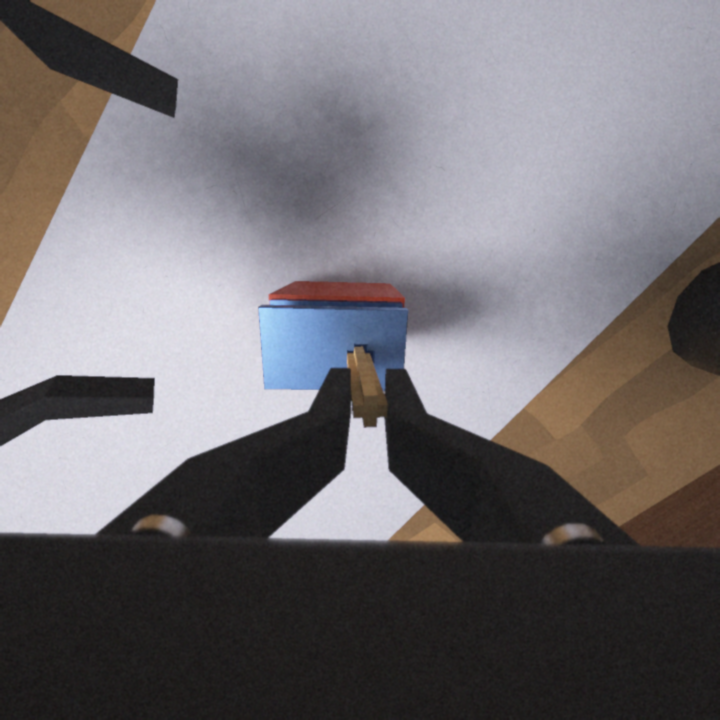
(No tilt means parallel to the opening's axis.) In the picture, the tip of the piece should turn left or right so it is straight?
right

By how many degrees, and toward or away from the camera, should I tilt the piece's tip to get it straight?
2 degrees, toward the camera.

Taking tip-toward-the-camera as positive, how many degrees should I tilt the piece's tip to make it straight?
2 degrees

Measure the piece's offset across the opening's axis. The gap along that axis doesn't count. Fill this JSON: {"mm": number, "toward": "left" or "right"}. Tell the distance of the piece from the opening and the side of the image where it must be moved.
{"mm": 1.1, "toward": "right"}

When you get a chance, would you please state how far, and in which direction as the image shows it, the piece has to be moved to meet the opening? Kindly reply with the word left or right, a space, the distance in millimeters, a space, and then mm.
right 1.1 mm

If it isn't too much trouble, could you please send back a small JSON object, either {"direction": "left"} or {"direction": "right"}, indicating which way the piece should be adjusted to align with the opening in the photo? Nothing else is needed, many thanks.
{"direction": "right"}
